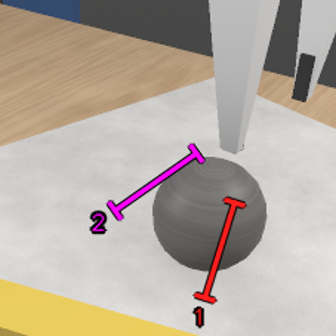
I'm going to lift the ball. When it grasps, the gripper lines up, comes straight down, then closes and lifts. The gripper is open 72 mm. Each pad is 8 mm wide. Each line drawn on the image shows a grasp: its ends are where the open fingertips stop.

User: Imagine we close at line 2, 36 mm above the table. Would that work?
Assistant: No.
